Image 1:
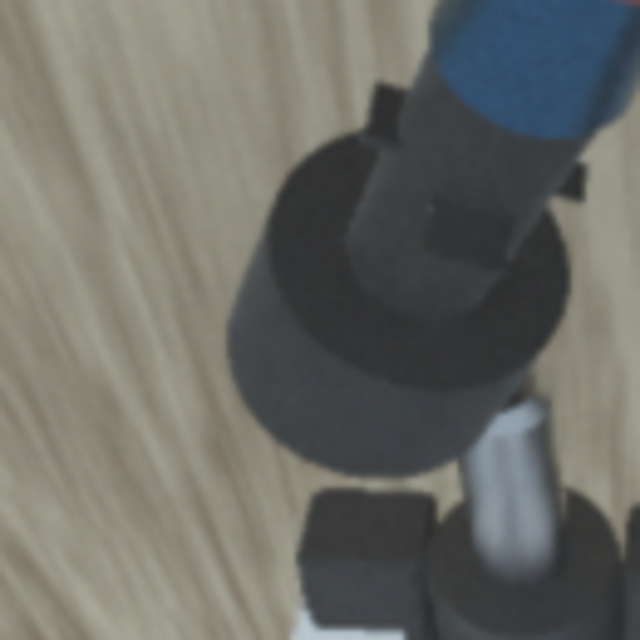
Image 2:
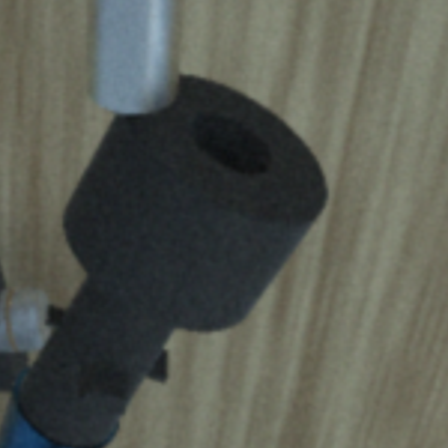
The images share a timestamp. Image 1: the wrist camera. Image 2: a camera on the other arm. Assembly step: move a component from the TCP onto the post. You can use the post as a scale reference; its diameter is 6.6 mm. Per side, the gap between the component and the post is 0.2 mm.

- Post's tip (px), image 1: [498, 381]
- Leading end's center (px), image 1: [367, 353]
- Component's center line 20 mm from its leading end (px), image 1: [464, 175]
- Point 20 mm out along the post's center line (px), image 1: [470, 174]
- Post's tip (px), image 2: [131, 98]
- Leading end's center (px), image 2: [230, 142]
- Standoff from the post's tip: 3.2 mm
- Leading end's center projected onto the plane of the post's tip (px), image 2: [234, 108]
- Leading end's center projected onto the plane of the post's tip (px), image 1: [373, 382]

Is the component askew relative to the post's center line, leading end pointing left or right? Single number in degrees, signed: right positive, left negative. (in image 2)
21.7

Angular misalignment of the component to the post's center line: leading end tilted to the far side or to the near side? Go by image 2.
Far side

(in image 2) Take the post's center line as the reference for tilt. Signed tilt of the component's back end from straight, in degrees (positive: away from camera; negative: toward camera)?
-4.2°

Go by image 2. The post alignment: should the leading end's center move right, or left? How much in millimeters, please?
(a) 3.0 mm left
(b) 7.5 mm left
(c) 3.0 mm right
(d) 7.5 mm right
b

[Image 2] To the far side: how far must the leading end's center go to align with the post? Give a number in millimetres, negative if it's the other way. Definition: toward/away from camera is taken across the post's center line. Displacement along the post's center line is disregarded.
0.0

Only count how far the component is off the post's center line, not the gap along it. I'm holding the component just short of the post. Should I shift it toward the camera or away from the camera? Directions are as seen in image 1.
I should shift it toward the camera.

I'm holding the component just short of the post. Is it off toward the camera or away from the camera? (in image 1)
It's off away from the camera.
